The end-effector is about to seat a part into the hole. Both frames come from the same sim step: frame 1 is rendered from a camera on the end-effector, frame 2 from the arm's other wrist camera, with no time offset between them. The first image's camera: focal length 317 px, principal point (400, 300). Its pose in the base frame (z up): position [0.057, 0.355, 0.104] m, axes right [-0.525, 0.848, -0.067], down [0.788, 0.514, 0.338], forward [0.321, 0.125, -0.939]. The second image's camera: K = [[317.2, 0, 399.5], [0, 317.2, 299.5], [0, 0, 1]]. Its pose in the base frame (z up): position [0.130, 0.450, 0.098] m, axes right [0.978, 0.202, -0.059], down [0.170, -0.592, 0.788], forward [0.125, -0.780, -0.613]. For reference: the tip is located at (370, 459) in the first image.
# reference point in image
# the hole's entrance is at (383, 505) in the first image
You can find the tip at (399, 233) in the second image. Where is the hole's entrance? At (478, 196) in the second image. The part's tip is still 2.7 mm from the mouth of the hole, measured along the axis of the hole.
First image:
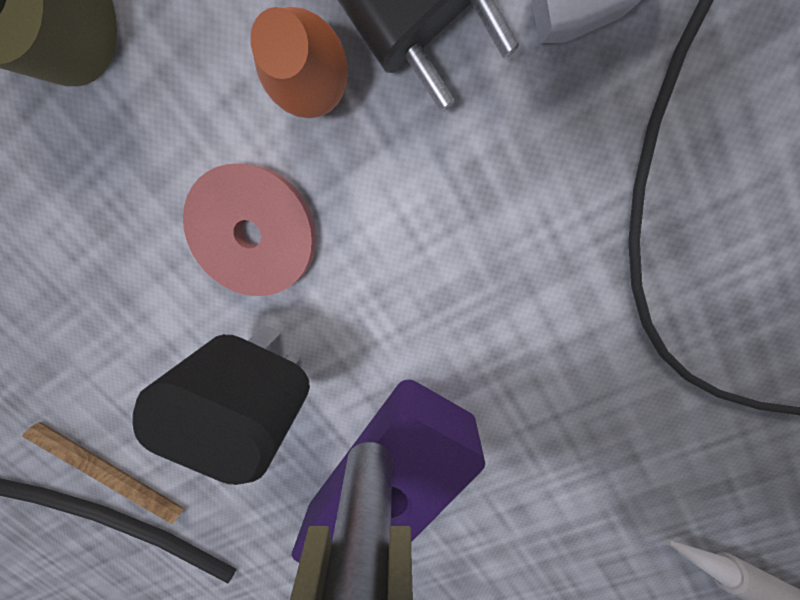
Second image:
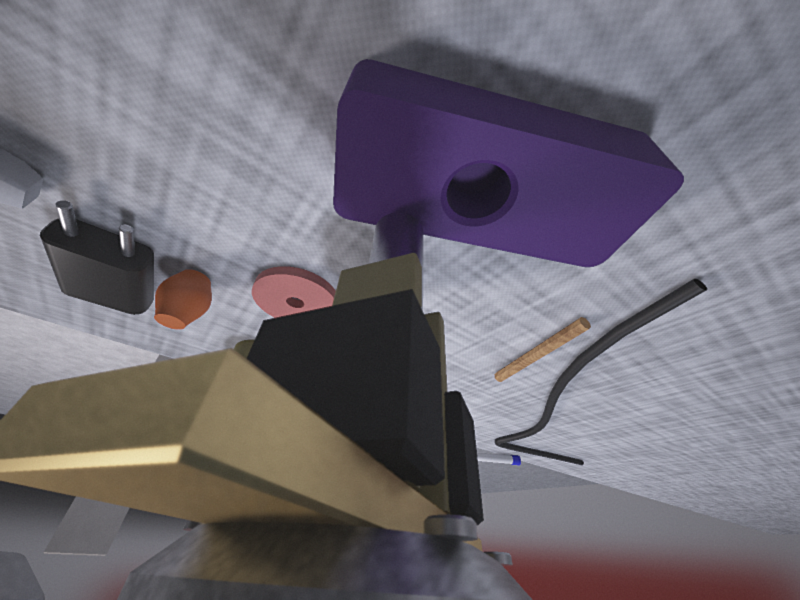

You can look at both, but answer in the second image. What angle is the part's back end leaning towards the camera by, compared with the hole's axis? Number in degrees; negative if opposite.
4
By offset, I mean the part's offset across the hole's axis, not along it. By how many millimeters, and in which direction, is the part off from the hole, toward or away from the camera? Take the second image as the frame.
10 mm away from the camera
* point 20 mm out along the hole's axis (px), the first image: (376, 567)
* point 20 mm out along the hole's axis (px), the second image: (486, 245)
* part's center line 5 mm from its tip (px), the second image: (398, 244)
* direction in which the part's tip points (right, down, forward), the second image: [0.05, -0.74, 0.67]
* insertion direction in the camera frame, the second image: [0.06, -0.79, 0.61]
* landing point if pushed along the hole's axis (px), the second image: (399, 228)
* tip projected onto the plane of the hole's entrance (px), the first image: (371, 453)
